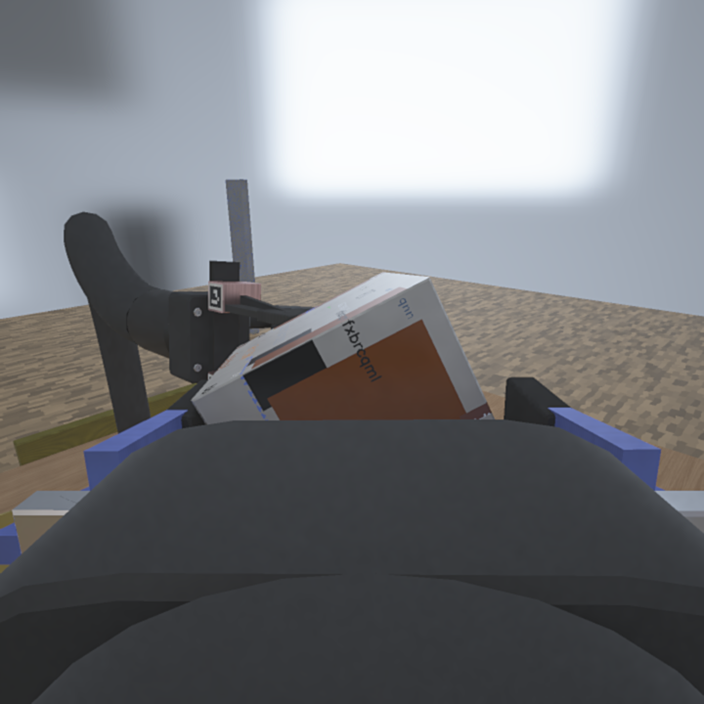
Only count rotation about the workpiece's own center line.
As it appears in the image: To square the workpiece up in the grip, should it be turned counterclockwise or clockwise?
Clockwise
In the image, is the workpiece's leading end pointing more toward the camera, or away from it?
Away
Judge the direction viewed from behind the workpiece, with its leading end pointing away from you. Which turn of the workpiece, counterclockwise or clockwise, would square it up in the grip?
Clockwise
